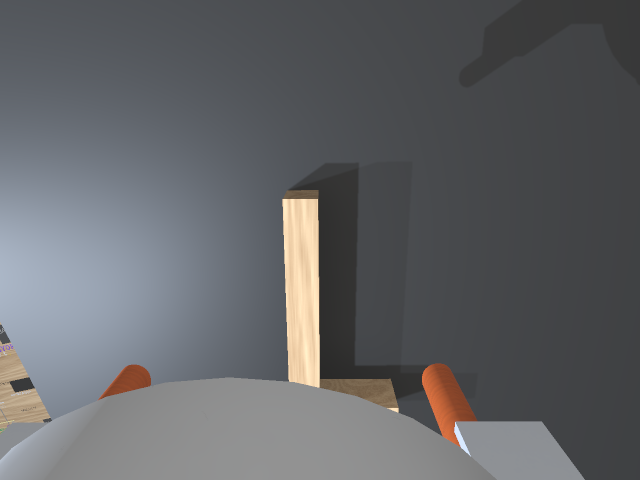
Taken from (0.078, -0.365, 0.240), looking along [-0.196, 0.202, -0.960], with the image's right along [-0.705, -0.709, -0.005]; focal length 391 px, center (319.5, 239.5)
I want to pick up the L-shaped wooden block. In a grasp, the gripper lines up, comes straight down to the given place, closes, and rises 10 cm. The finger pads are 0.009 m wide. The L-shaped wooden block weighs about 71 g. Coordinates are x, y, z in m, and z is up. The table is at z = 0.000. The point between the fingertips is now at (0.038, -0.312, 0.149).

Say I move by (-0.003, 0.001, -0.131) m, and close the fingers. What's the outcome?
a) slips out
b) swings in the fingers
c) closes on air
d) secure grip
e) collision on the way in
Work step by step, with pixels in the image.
Open fingertips: (246, 245) and (369, 244)
Their height above the table: 0.018 m
Way in: clear.
The fingers overlap it by 0.012 m from their tips.
Width at the pads: 0.018 m
Once gripped, the pads press on it head-on.
Weight: about 71 g
Center of mass: (317, 338), 0.064 m horizontally from the middle of where it's gripped
The pads can hold that.
Answer: d

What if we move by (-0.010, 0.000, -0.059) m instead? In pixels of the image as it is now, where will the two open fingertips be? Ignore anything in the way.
(228, 305) and (403, 305)

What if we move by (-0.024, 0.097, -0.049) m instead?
(105, 472) and (266, 472)
